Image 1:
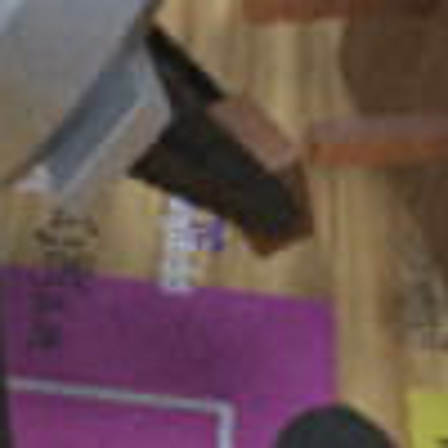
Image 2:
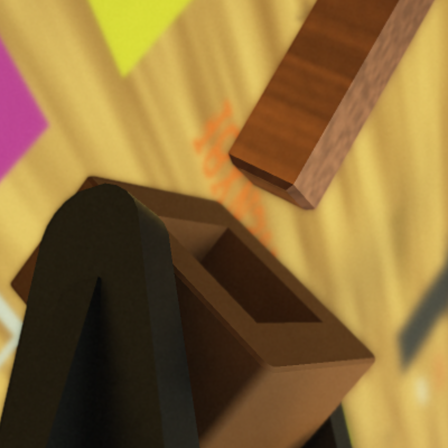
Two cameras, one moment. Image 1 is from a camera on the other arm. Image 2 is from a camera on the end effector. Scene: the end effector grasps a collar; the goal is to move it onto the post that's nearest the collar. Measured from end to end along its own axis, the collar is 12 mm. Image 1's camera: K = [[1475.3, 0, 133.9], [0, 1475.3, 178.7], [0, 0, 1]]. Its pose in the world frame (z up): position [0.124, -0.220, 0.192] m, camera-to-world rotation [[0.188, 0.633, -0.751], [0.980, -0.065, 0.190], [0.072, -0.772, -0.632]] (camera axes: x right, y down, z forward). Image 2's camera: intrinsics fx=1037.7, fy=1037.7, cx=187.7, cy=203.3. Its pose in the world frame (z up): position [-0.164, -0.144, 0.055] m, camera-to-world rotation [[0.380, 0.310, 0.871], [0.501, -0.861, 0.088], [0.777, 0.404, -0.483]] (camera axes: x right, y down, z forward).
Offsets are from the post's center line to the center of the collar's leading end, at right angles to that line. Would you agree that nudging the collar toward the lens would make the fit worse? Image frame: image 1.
Yes

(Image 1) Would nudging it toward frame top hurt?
No

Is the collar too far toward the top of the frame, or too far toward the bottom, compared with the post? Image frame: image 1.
Too far toward the bottom

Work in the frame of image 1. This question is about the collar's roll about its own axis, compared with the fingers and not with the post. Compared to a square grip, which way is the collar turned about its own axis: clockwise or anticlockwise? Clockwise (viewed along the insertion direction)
clockwise

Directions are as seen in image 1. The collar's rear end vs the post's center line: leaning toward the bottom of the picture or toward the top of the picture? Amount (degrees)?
down, 22°

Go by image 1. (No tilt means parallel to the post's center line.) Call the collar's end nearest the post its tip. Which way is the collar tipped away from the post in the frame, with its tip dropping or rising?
rising

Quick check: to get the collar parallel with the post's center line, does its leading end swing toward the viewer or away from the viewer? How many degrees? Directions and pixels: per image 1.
toward, 1°
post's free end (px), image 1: (308, 145)
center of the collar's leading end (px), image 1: (280, 161)
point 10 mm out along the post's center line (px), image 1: (259, 148)
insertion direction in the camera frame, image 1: [0.98, -0.06, 0.19]
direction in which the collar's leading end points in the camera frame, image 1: [0.88, -0.43, 0.19]
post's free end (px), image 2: (268, 188)
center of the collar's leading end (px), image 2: (241, 270)
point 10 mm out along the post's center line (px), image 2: (207, 294)
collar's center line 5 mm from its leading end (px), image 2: (205, 314)
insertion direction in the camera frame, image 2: [0.50, -0.86, 0.09]
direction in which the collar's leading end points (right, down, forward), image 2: [0.59, -0.76, -0.26]
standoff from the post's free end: 7 mm
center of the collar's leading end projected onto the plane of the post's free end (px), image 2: (280, 201)
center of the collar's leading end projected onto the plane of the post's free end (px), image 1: (314, 159)
